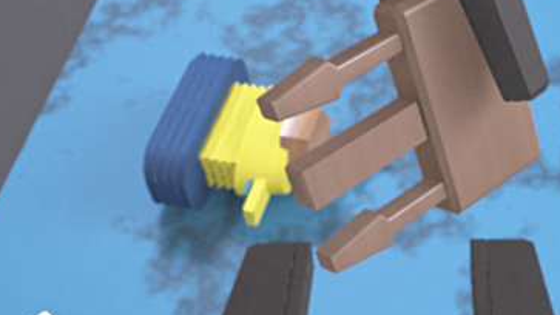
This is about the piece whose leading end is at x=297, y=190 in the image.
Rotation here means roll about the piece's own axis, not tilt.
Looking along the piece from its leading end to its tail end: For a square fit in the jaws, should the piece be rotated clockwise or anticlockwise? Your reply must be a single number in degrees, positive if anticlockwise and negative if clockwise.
11
